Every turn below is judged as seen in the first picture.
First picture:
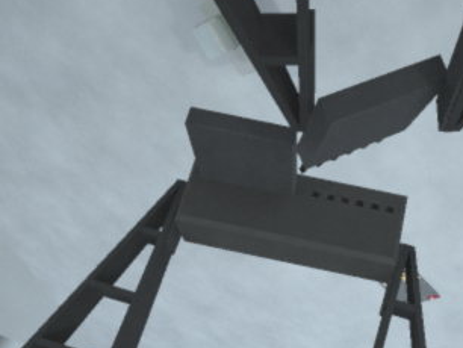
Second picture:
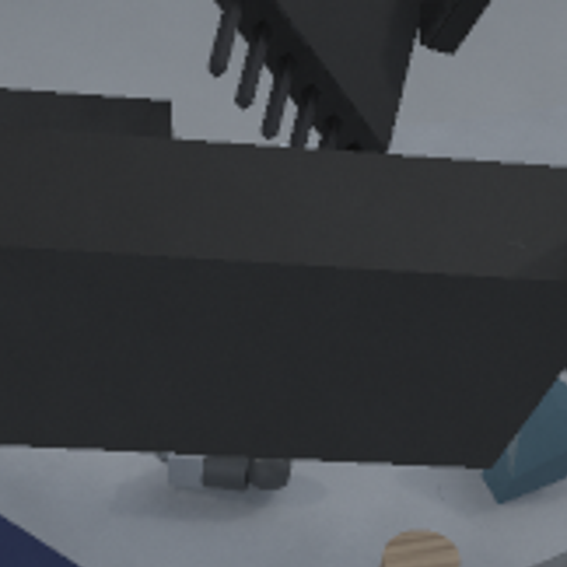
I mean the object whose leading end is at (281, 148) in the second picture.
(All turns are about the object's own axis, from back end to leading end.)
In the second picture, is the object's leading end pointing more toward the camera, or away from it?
Toward

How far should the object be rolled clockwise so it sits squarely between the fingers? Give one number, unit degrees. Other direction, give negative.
+26

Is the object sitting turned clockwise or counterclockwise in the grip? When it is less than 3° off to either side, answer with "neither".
Counterclockwise
